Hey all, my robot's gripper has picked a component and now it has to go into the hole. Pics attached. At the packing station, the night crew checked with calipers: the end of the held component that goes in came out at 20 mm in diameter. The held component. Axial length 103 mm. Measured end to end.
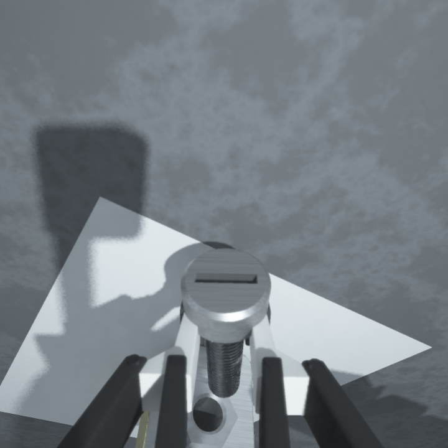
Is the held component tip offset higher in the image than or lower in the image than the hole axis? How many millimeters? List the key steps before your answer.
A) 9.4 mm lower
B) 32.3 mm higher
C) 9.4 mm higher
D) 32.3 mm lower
Tip at x=223, y=382, hole at x=209, y=413
Gap along the axis ≈ 28.5 mm
Pushed straight in, it lands at x=208, y=397
Its miss has a component of 15.3 px up in the image
Scale that way ≈ 1.62 px/mm
Offset = 15.3 / 1.62 = 9.4 mm
So: C
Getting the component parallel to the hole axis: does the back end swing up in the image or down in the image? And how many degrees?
down, 2 degrees
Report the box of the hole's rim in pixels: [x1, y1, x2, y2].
[193, 396, 223, 431]
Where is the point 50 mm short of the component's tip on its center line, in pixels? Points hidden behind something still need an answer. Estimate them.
x=224, y=342
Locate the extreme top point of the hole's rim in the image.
x=209, y=396
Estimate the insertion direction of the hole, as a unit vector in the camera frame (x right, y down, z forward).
[-0.36, 0.67, 0.66]
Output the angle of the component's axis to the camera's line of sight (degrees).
22 degrees
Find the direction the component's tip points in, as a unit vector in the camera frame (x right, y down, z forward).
[-0.01, 0.73, 0.68]
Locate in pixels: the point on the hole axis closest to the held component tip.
x=224, y=398
